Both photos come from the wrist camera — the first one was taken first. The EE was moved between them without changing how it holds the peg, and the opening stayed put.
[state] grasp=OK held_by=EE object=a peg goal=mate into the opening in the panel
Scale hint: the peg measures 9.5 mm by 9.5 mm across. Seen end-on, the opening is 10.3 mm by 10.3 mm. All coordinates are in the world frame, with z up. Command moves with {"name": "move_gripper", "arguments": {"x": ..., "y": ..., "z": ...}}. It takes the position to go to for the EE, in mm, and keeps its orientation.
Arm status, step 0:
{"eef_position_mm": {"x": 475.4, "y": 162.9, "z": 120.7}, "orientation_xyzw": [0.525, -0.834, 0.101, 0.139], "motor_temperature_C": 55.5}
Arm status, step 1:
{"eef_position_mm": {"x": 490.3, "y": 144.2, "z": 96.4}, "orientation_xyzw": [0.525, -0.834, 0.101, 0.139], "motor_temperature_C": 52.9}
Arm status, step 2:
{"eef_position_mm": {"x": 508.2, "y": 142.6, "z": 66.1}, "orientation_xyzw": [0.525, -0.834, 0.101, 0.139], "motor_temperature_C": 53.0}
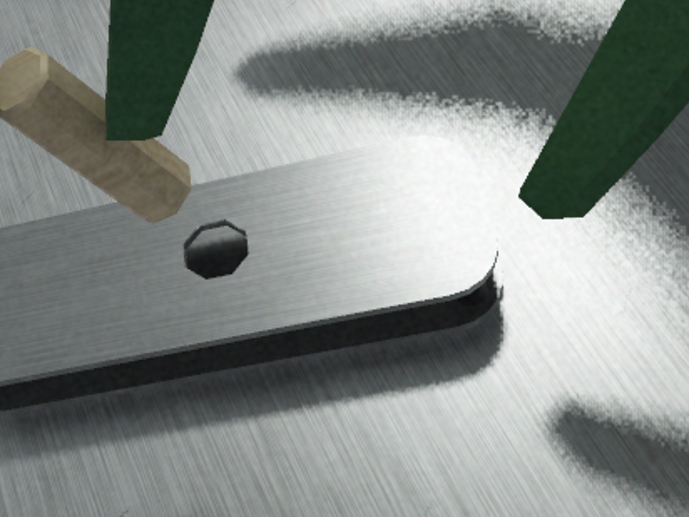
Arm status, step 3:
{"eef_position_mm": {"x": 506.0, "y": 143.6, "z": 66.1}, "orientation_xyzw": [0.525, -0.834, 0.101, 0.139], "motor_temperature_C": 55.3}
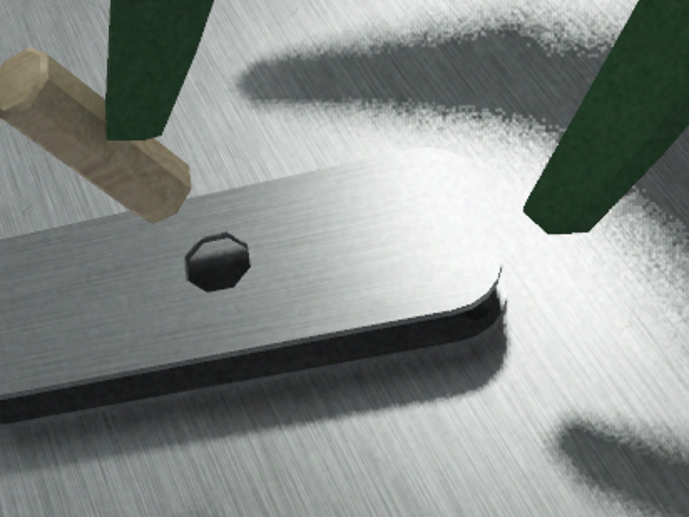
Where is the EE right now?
{"x": 506.0, "y": 143.6, "z": 66.1}

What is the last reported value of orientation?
[0.525, -0.834, 0.101, 0.139]

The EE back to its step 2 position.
{"name": "move_gripper", "arguments": {"x": 508.2, "y": 142.6, "z": 66.1}}

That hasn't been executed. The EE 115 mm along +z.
{"name": "move_gripper", "arguments": {"x": 506.0, "y": 143.6, "z": 181.1}}
